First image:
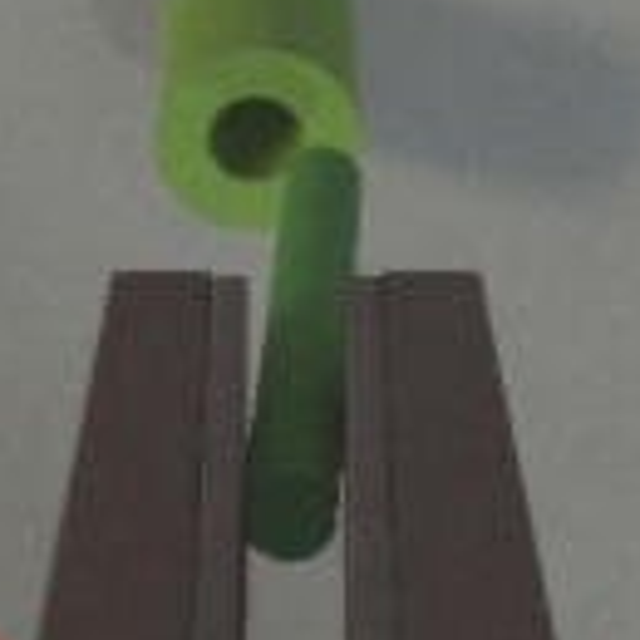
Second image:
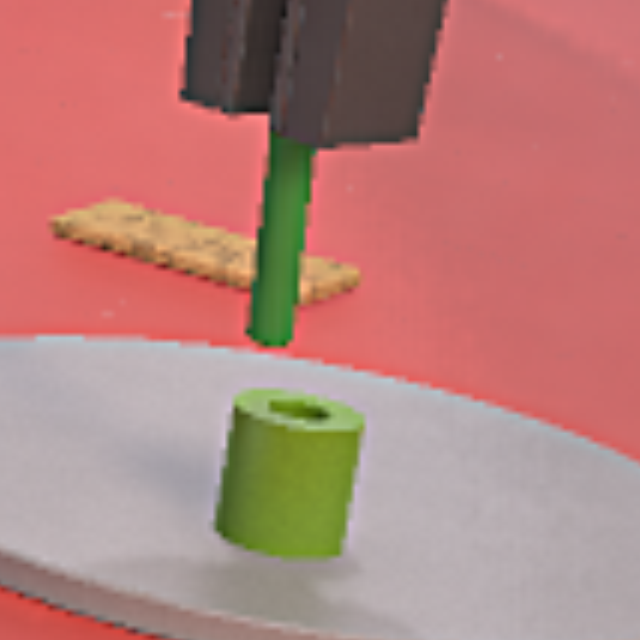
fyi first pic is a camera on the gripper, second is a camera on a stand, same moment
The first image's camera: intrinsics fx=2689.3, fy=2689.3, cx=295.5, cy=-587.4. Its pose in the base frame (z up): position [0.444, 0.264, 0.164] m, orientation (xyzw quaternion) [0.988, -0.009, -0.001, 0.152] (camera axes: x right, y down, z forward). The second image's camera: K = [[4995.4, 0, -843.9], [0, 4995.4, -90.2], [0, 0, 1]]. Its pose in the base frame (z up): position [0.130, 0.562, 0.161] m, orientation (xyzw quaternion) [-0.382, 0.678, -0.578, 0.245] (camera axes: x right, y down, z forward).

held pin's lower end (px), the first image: [324, 179]
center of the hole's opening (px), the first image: [256, 141]
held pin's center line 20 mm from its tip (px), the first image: [305, 352]
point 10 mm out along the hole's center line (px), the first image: [254, 236]
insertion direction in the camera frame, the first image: [0.00, -0.30, 0.95]
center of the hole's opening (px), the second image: [299, 410]
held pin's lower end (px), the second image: [269, 339]
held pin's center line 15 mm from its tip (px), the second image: [285, 202]
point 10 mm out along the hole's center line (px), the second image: [315, 315]
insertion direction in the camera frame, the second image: [-0.11, 0.97, 0.21]
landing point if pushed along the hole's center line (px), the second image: [259, 398]
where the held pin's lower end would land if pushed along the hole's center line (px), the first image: [323, 121]
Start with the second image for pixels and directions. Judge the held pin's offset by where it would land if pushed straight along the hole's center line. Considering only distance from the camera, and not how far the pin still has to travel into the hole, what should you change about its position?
Move it closer to the camera
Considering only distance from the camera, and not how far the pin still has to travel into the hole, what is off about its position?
It is too far from the camera
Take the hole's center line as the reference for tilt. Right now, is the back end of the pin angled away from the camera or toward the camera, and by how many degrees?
Toward the camera, 8 degrees
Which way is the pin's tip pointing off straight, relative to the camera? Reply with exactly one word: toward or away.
away
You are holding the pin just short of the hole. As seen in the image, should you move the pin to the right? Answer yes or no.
Yes
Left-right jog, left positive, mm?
-4 mm
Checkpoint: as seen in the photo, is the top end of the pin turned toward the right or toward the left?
left
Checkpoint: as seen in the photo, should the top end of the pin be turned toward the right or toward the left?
right
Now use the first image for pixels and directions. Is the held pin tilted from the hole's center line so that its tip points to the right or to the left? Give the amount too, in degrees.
right, 3°
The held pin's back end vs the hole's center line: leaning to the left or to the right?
left
